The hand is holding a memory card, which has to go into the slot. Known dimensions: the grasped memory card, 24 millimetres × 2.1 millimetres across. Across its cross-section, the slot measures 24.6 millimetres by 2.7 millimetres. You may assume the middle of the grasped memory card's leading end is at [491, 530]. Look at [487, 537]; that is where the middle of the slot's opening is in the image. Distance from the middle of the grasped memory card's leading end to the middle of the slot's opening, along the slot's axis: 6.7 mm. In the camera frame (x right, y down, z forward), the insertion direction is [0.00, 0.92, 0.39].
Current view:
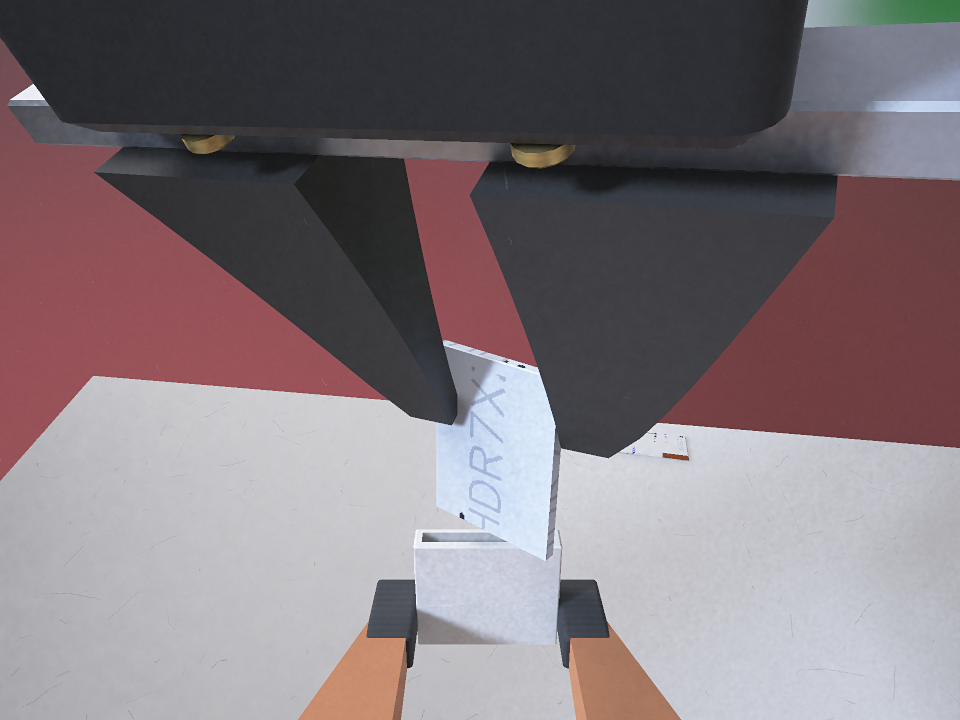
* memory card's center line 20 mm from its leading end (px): [495, 426]
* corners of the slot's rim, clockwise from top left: [422, 532], [552, 532], [554, 541], [421, 541]
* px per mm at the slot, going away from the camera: 3.4
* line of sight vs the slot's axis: 52°
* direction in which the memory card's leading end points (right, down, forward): [-0.02, 0.93, 0.36]
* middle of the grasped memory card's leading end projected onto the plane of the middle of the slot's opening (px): [491, 561]
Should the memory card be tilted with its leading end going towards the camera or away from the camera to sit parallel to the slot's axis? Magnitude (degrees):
away, 2°
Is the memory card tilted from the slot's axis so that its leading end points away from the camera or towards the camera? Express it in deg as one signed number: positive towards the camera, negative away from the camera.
2
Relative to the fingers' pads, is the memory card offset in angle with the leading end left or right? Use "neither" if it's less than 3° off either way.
neither
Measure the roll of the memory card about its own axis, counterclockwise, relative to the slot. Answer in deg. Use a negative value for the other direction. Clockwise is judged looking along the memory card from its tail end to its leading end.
-39
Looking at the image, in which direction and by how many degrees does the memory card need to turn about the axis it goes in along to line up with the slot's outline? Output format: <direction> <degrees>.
counterclockwise 39
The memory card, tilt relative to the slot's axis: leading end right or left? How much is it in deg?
left, 1°
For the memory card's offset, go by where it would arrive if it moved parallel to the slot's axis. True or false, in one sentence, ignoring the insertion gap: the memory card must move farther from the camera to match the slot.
True, it must move farther from the camera.
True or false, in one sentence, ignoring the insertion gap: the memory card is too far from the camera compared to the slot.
False, it is not too far from the camera.
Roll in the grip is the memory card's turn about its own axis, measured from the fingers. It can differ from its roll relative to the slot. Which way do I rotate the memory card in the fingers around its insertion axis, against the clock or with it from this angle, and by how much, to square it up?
Against the clock, 15°
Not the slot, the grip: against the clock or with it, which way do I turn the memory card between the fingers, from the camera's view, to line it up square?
against
